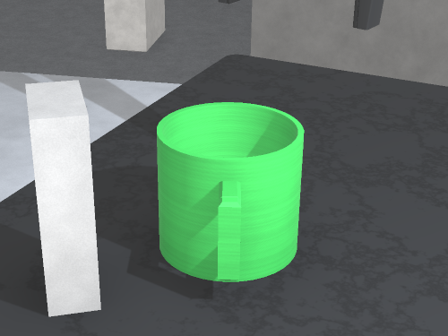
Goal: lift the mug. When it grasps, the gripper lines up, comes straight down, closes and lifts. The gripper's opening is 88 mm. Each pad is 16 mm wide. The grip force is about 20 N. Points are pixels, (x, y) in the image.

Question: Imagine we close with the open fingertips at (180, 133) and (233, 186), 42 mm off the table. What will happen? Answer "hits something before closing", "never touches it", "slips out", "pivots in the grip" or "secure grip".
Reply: secure grip
